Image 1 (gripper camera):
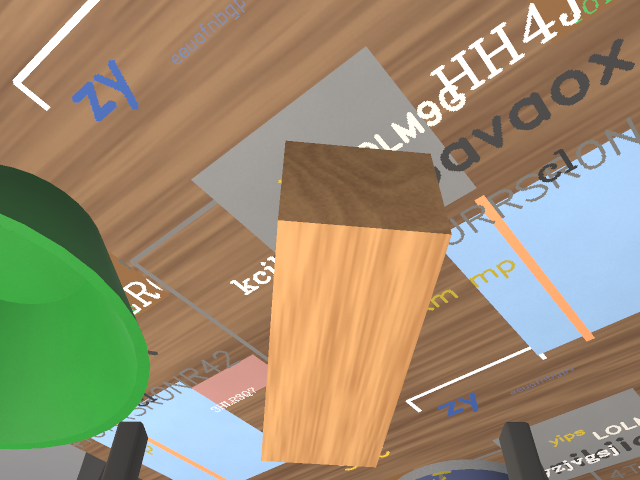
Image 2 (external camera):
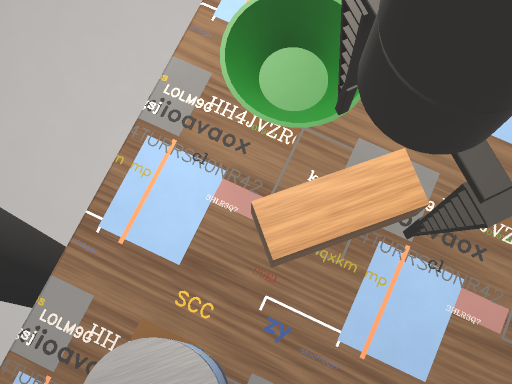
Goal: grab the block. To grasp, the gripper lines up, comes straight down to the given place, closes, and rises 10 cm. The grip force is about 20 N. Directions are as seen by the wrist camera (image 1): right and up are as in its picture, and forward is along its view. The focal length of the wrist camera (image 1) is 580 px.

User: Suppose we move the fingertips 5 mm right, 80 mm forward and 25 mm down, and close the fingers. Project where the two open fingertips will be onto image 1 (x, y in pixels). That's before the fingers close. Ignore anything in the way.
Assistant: [225, 425] and [448, 426]

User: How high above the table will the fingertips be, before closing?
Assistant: 24 mm

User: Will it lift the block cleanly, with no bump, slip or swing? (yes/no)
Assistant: yes
